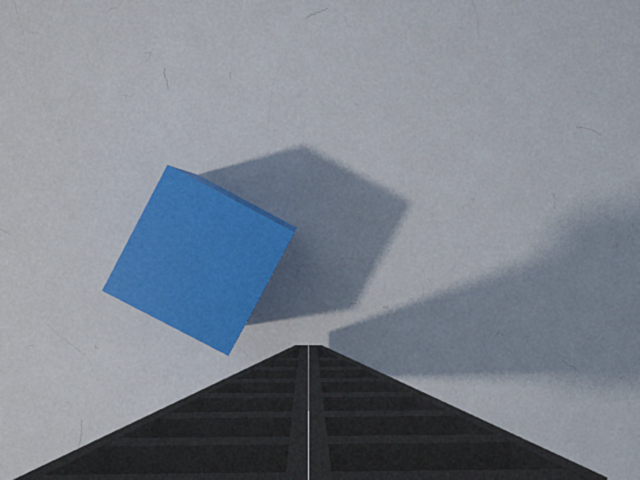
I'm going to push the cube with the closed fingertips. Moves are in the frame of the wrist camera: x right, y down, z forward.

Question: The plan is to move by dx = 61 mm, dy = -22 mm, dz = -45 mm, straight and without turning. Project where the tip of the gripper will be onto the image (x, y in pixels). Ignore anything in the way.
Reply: (576, 318)

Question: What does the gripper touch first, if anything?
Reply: Nothing
